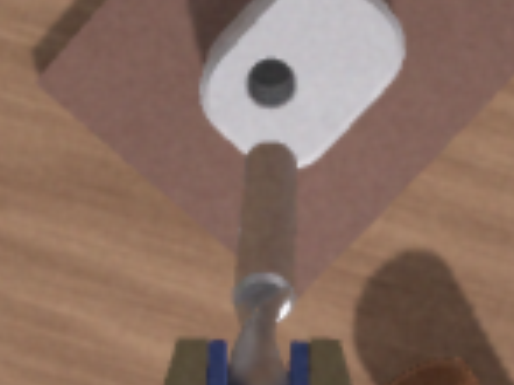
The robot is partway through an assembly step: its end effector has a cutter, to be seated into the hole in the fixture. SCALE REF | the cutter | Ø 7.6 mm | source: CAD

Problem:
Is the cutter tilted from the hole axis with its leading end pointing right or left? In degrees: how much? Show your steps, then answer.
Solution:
Leading end at (270, 162)
50 mm back along its center line: (260, 372)
If it were straight, that would be at (271, 282)
The difference has a component of 9.9 px left
At about 9.17 px/mm, that's 9.9 / 9.17 = 1.1 mm
Its rear end leans asin(1.1 / 50) = 1° that way, so its leading end points right
Answer: 1° right
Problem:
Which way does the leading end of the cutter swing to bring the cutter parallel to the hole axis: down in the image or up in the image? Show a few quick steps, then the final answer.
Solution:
Leading end at (270, 162)
50 mm back along its center line: (260, 372)
If it were straight, that would be at (271, 282)
The difference has a component of 94.2 px down in the image
At about 8.48 px/mm, that's 94.2 / 8.48 = 11.1 mm
Its rear end leans asin(11.1 / 50) = 13° that way, so its leading end points up in the image
Answer: down
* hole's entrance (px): (270, 82)
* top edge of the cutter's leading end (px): (270, 143)
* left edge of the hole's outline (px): (246, 82)
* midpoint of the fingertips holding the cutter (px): (258, 369)
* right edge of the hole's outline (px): (295, 83)
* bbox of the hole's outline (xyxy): [246, 58, 295, 106]
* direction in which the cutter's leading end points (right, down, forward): [0.05, -0.50, 0.87]
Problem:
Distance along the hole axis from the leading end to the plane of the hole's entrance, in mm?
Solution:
Hard to tell when looking along the axis: probably 36 to 62 mm. A side view would help.
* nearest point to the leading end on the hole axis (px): (271, 161)
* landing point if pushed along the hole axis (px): (270, 83)
